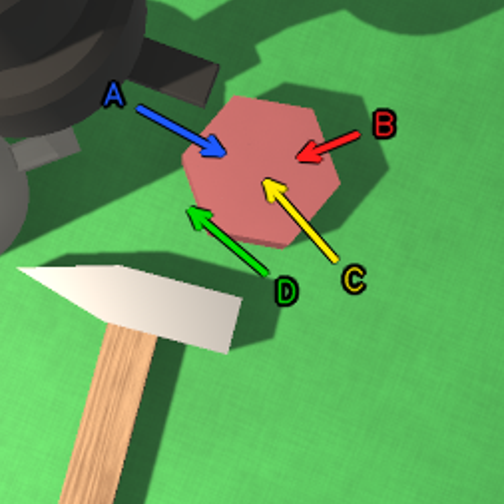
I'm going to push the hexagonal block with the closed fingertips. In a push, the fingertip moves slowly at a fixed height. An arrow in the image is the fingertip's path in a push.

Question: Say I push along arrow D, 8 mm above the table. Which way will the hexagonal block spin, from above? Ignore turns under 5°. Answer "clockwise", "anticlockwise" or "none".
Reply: clockwise
